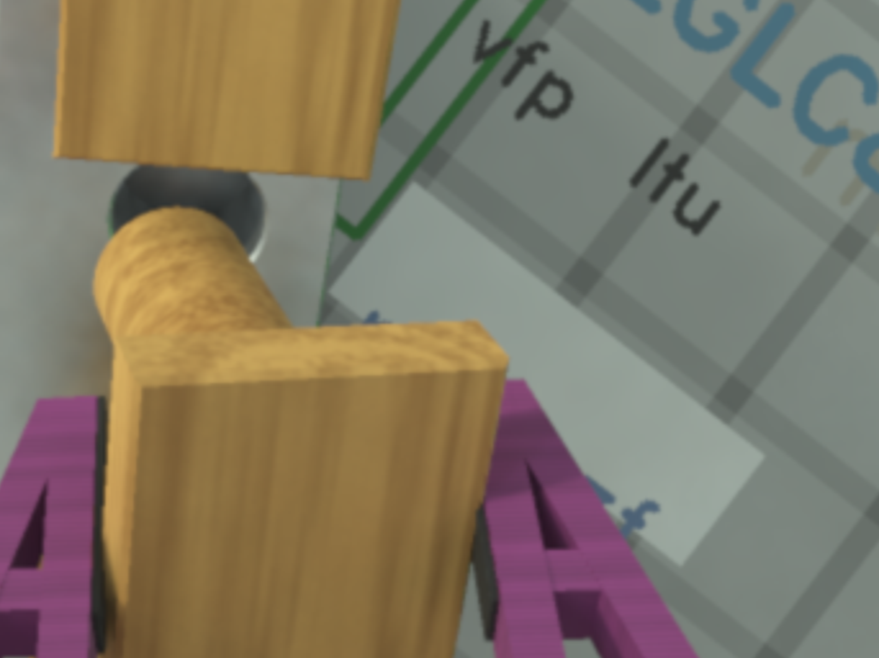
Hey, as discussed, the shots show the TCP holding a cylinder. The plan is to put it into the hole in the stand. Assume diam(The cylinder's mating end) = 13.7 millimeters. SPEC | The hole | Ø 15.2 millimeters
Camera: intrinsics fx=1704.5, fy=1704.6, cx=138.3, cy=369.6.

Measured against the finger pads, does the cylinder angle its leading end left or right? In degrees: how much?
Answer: Left, 14 degrees

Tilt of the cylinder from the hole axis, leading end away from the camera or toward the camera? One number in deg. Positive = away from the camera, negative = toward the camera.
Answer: 6

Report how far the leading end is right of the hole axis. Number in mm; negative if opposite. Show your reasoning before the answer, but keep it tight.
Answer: Leading end at [170, 279], hole at [188, 222]
Gap along the axis ≈ 19.3 mm
Pushed straight in, it lands at [171, 173]
Its miss has a component of 16.7 px left
Scale that way ≈ 10.21 px/mm
Offset = 16.7 / 10.21 = 1.6 mm
So: -1.6

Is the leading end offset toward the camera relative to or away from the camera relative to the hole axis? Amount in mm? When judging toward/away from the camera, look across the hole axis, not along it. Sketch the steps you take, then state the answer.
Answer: Leading end at [170, 279], hole at [188, 222]
Gap along the axis ≈ 19.3 mm
Pushed straight in, it lands at [171, 173]
Its miss has a component of 49.2 px toward the camera
Scale that way ≈ 8.92 px/mm
Offset = 49.2 / 8.92 = 5.5 mm
So: Toward, 5.5 mm

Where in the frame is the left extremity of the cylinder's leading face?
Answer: [94, 287]

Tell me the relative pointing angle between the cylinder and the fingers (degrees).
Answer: 21 degrees

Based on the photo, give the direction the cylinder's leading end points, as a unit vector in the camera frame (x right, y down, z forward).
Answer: [-0.21, -0.47, 0.85]

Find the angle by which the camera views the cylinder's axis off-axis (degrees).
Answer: 29 degrees

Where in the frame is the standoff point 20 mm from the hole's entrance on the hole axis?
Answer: [189, 335]
